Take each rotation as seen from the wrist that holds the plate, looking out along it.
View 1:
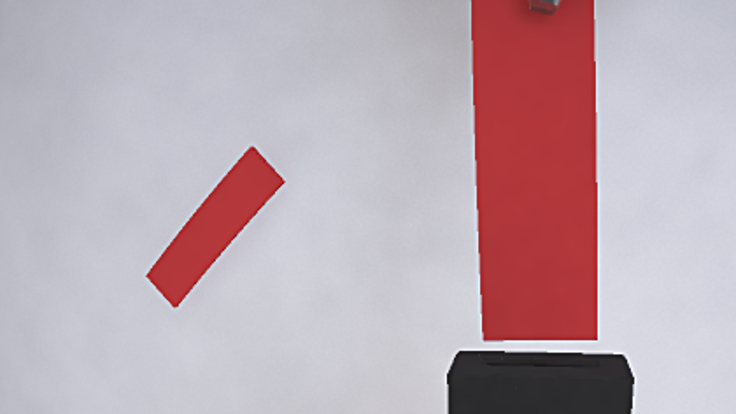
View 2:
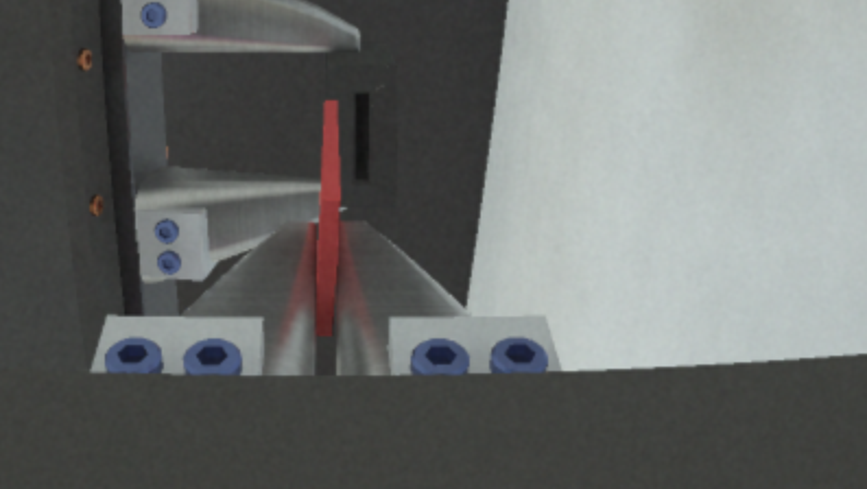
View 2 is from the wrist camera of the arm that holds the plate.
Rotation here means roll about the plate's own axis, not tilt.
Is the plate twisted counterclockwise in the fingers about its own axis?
no
